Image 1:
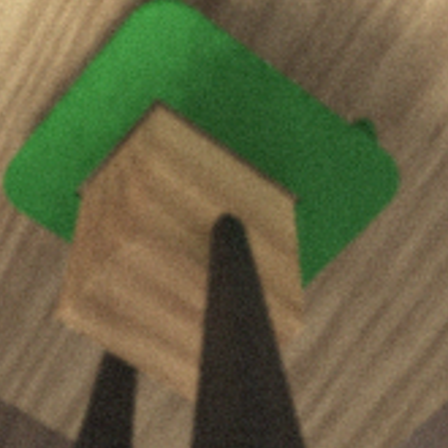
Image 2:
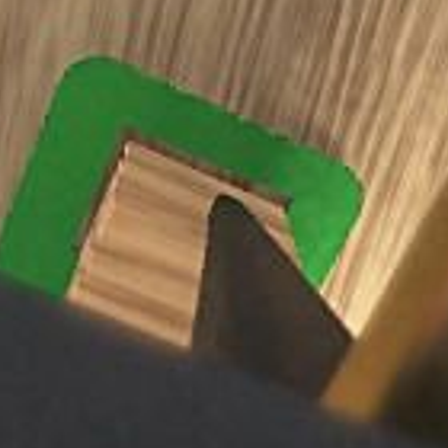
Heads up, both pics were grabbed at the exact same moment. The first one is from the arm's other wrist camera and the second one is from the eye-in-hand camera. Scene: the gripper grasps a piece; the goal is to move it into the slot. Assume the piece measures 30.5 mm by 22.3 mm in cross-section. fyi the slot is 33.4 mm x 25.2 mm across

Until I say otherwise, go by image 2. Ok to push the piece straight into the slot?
Yes. It's lined up and straight, so push it straight in.
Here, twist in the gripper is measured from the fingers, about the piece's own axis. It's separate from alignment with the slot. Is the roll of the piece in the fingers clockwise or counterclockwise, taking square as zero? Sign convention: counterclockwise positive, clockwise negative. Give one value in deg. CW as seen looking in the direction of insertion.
0
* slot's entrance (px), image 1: [188, 196]
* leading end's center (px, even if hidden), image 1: [188, 193]
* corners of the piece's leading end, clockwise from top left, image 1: [159, 109], [286, 198], [215, 271], [90, 189]
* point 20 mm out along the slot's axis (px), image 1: [184, 262]
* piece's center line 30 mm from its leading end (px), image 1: [182, 297]
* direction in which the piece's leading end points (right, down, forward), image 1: [-0.01, -0.42, 0.91]
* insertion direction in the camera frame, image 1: [-0.01, -0.42, 0.91]
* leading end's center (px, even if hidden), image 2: [182, 228]
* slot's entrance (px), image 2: [181, 223]
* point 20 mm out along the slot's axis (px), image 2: [180, 259]
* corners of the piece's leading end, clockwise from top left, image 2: [131, 145], [277, 209], [229, 305], [88, 246]
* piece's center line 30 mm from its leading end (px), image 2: [180, 285]
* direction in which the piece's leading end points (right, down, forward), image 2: [0.00, -0.38, 0.92]
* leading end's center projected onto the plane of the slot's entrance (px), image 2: [182, 228]
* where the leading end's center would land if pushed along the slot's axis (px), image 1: [188, 193]
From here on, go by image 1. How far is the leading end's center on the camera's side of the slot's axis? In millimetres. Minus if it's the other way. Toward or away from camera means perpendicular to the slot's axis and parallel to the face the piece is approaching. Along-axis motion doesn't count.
1
